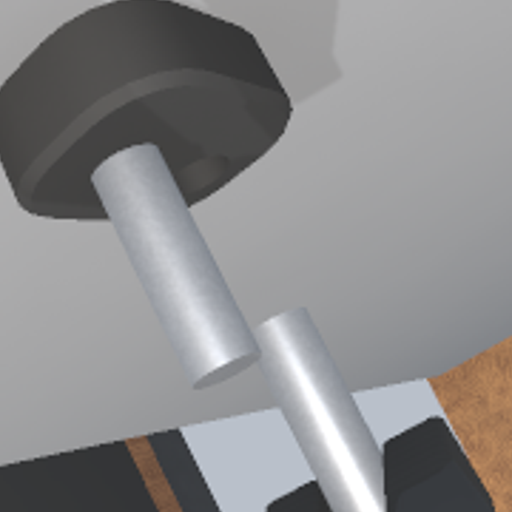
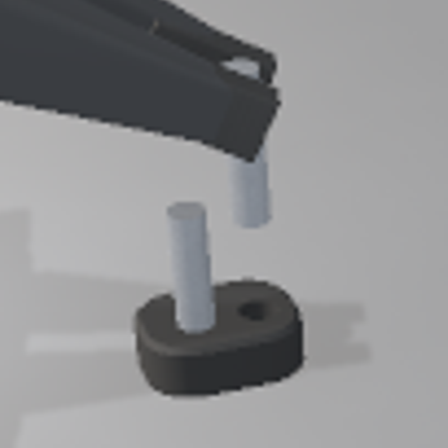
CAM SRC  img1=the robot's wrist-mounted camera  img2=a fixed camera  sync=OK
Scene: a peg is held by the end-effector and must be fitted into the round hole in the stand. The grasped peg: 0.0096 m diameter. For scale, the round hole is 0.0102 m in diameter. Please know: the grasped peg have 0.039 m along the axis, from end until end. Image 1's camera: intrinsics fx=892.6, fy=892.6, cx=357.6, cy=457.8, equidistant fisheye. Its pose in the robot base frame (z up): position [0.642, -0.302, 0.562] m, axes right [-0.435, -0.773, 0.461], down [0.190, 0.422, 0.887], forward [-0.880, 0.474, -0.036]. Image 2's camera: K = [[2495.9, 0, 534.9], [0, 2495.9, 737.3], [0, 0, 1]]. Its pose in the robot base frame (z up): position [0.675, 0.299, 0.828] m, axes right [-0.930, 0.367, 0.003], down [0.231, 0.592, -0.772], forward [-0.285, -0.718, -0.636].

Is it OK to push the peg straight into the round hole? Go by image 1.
Yes. It's lined up and straight, so guide it straight in.
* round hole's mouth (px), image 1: (198, 175)
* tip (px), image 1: (275, 324)
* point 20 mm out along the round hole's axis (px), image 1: (258, 292)
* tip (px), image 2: (251, 219)
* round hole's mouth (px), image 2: (258, 309)
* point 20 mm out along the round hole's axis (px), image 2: (252, 238)
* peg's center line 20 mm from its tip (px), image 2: (245, 143)
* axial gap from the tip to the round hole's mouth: 25 mm
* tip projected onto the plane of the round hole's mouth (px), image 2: (258, 309)
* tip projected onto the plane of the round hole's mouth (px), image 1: (198, 175)
